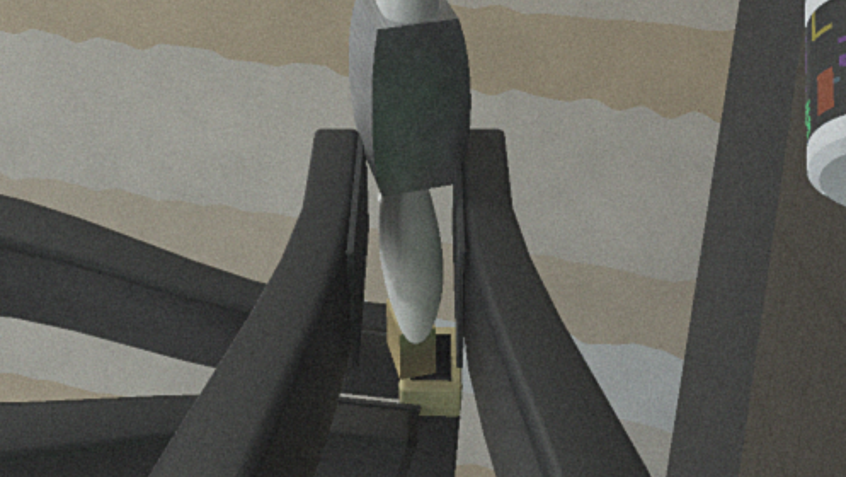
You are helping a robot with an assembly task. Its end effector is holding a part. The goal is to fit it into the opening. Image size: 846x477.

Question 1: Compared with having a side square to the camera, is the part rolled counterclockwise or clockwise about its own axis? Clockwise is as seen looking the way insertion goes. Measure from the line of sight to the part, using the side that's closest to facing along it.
Counterclockwise
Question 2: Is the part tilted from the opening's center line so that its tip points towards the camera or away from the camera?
Towards
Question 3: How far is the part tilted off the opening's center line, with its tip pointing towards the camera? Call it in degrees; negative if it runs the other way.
11
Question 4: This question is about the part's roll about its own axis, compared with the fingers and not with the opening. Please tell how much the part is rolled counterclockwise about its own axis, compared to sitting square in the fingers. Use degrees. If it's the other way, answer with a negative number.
16
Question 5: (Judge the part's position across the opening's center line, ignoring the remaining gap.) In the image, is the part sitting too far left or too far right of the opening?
Left
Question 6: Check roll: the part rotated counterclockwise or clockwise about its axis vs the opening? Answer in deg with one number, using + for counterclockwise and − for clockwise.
16
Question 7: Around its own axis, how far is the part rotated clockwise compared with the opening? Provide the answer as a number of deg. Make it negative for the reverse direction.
-16
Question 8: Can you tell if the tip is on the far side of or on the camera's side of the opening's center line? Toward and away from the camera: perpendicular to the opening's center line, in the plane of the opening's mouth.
Camera's side
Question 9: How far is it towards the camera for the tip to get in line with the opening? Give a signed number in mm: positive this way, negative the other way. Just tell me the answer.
-3.4
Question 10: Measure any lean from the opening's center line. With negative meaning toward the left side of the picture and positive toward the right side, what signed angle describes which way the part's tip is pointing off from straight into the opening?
+2°
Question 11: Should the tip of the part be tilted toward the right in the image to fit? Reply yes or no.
no
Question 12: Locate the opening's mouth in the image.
[431, 356]
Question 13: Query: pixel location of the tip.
[411, 358]
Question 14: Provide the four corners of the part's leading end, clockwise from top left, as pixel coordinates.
[387, 344], [421, 337], [435, 373], [400, 380]
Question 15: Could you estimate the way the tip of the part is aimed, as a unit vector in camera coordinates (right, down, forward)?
[0.01, 0.86, 0.51]
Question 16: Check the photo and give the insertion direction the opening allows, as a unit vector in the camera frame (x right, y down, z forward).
[-0.01, 0.75, 0.66]
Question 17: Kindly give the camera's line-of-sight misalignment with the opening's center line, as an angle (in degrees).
34
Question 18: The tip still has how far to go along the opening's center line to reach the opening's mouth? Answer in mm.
4.2 mm
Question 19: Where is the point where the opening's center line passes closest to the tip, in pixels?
[431, 340]
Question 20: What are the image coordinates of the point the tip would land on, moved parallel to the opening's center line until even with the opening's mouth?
[410, 374]
